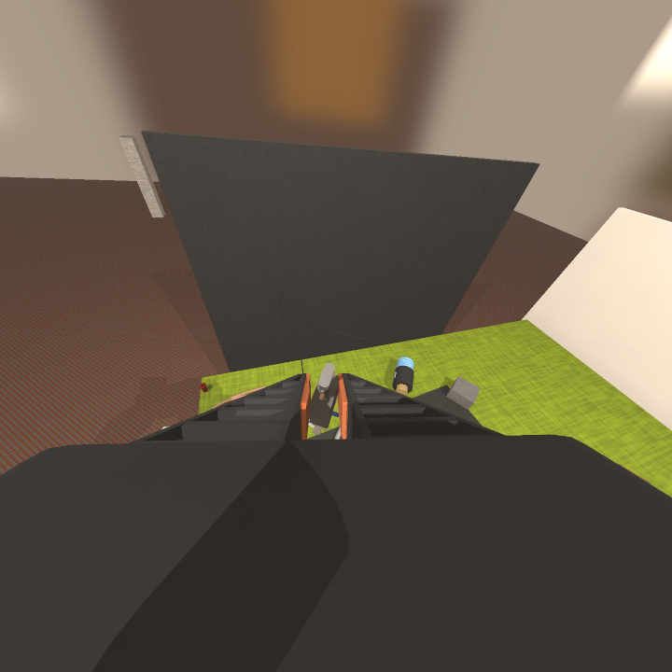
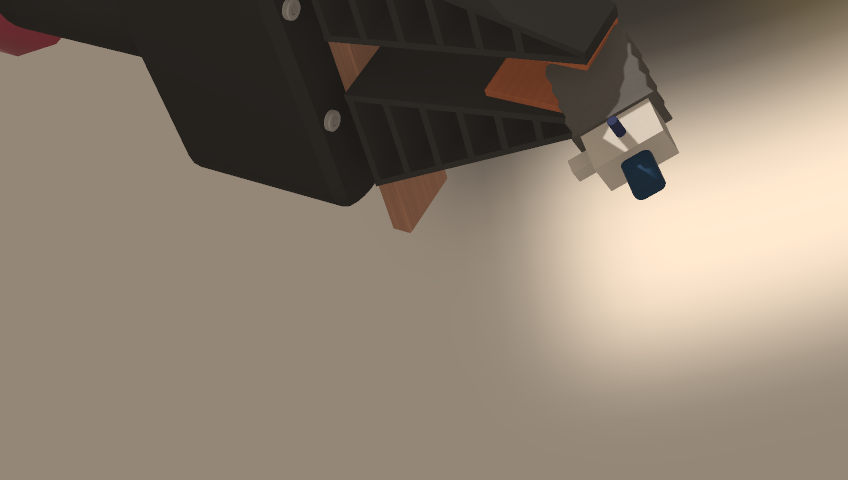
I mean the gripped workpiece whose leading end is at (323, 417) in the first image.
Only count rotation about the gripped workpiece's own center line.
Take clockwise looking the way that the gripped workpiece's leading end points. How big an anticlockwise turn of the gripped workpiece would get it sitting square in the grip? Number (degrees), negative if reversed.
19

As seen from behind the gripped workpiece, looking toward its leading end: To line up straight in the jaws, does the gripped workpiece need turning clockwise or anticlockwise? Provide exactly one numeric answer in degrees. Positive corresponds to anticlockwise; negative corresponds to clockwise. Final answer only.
19

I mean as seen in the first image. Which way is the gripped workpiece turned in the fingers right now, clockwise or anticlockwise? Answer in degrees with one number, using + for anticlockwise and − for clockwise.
-19

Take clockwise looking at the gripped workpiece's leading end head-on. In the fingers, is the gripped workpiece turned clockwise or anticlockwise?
Anticlockwise

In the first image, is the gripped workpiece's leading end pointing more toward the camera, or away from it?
Away
